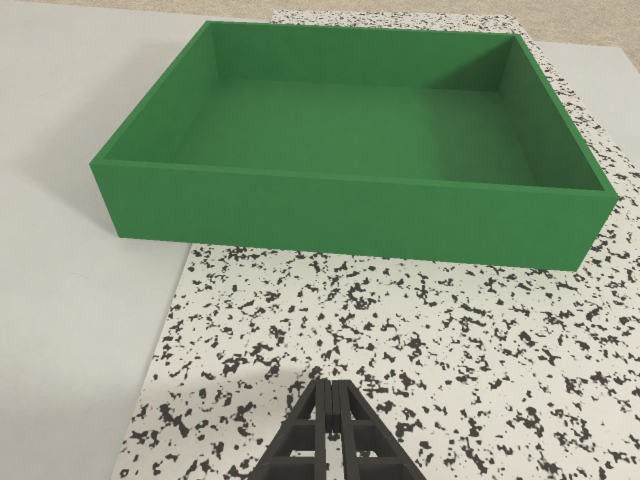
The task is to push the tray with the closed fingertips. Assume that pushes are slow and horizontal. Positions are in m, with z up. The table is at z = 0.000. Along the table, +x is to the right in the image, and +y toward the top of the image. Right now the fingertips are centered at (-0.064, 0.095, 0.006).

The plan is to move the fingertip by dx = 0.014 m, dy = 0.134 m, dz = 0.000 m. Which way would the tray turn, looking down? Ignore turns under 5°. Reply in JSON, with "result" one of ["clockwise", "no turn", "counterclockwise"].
{"result": "no turn"}

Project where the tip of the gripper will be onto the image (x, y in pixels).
(352, 163)

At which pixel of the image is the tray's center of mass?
(350, 132)
